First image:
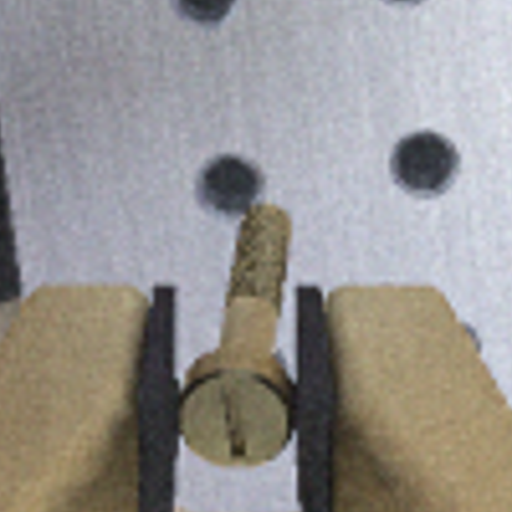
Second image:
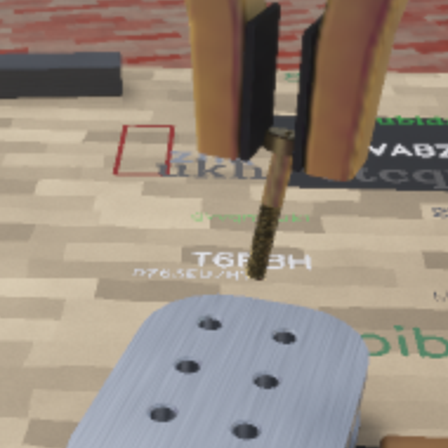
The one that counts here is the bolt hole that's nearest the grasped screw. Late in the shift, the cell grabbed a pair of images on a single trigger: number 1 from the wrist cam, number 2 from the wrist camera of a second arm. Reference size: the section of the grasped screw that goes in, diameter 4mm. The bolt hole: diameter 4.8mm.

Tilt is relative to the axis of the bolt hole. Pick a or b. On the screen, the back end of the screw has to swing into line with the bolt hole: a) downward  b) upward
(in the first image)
b
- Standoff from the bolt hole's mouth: 24.7 mm
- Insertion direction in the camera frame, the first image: [0.00, -0.15, 0.99]
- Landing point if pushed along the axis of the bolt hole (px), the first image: [262, 147]
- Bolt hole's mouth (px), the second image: [266, 379]
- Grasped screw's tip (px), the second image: [254, 276]
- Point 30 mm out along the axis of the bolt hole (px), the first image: [229, 291]

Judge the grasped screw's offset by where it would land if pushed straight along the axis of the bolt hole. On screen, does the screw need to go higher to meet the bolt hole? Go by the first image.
No

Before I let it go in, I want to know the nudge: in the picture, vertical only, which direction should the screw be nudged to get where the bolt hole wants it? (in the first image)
Down

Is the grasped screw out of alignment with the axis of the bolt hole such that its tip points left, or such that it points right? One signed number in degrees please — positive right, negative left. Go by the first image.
5

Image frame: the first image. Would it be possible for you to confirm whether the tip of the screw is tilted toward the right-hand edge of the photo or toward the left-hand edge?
It is tilted toward the right-hand edge.
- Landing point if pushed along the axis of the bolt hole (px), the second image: [247, 385]
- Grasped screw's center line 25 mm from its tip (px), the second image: [287, 139]
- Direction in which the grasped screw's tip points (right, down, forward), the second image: [-0.18, 0.87, 0.46]
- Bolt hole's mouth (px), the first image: [230, 187]
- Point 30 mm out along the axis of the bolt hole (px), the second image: [277, 245]
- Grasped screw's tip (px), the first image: [266, 224]
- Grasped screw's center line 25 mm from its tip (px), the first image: [235, 413]

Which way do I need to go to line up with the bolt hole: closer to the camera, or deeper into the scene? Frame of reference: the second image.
Deeper into the scene.

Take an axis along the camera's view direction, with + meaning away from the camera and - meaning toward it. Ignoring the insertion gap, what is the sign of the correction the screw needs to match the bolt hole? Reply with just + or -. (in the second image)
+
